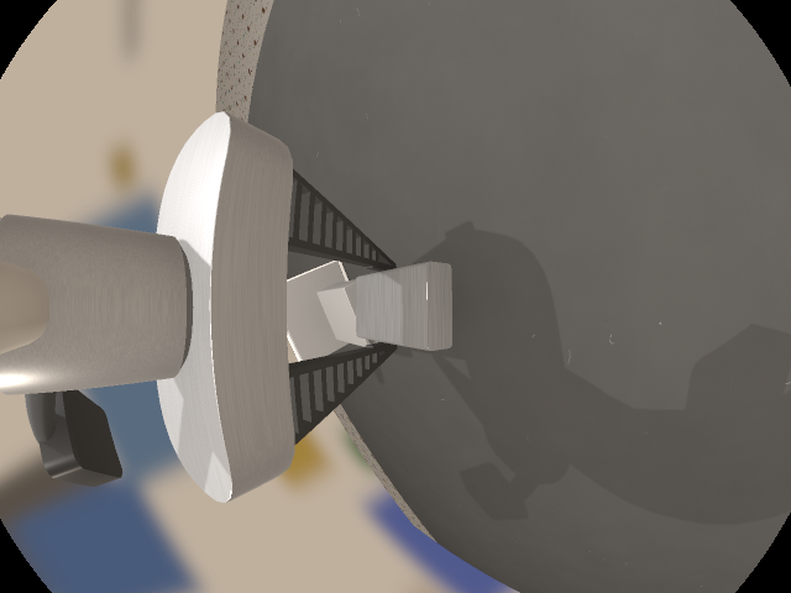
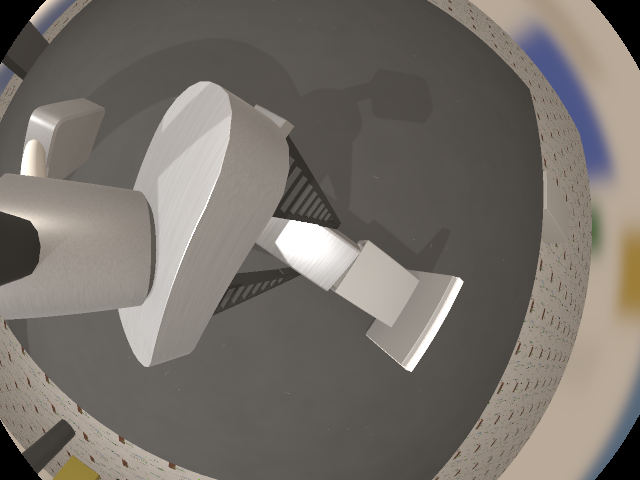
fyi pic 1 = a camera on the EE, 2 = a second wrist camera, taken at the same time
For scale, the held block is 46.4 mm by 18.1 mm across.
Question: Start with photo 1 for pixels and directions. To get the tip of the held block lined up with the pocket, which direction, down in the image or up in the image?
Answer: Down

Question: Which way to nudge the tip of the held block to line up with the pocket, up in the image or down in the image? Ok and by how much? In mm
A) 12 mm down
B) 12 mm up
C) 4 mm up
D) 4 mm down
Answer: D

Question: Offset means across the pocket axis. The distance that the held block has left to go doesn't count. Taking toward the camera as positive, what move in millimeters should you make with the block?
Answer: -3 mm

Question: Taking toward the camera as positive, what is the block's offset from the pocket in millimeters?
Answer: 3 mm

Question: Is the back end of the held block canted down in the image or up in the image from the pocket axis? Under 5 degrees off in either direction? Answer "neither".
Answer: neither

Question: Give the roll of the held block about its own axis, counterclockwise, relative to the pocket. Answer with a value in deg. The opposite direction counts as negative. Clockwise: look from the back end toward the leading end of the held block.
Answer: -24

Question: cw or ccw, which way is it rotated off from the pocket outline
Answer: cw

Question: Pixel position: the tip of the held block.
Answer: (366,306)

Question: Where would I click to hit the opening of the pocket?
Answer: (368,312)

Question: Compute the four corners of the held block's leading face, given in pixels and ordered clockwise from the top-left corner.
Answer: (355,276), (376,277), (376,336), (356,337)

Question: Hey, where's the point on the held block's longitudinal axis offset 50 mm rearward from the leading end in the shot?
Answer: (404,306)

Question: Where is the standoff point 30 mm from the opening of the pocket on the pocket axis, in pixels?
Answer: (389,313)

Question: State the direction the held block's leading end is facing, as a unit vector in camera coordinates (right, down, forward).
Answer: [-0.56, 0.03, 0.83]

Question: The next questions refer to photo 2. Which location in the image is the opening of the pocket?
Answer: (347,264)

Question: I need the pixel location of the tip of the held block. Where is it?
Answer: (342,268)

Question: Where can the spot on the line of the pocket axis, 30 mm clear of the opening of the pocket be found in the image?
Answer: (319,244)

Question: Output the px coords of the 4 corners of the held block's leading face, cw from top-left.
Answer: (358,244), (361,251), (326,292), (326,282)

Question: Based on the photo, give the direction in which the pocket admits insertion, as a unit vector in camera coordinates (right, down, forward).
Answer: [0.81, 0.57, 0.14]

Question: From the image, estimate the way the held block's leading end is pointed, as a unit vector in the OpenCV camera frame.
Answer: [0.81, 0.57, 0.14]

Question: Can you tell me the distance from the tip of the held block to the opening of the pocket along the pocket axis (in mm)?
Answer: 2 mm

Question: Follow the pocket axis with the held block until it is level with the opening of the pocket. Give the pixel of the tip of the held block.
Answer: (344,269)

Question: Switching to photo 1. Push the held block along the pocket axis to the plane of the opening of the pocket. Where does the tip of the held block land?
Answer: (365,306)

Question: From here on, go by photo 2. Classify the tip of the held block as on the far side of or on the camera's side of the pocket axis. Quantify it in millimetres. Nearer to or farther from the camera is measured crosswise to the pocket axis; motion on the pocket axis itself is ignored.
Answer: Camera's side, 2 mm
